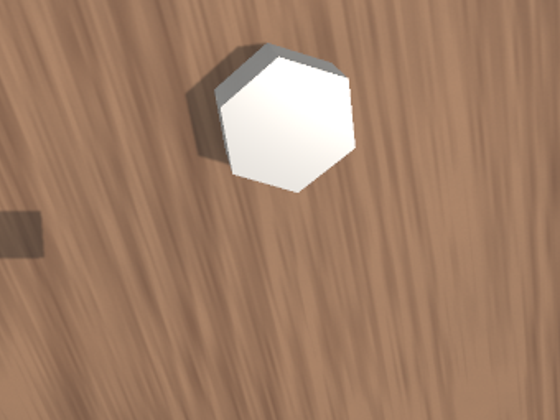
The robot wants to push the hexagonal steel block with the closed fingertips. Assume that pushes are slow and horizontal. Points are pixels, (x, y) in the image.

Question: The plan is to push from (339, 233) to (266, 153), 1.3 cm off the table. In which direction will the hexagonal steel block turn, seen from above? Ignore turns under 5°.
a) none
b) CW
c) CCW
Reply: b
